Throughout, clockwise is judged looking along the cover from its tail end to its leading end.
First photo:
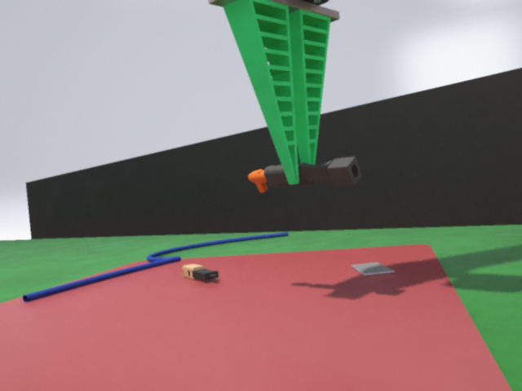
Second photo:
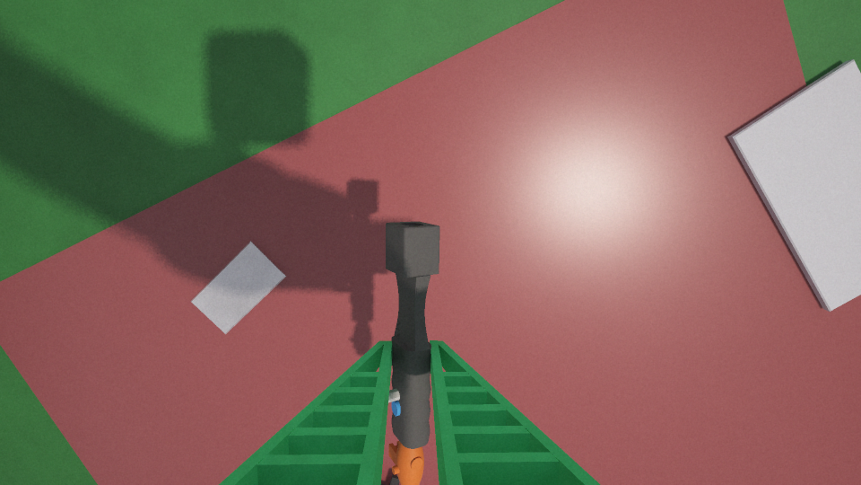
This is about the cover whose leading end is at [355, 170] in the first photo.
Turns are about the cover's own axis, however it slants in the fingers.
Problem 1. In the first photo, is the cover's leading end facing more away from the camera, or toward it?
Toward
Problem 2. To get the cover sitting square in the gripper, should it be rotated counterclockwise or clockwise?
Counterclockwise
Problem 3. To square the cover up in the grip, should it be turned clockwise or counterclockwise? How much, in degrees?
Counterclockwise, 26.9 deg
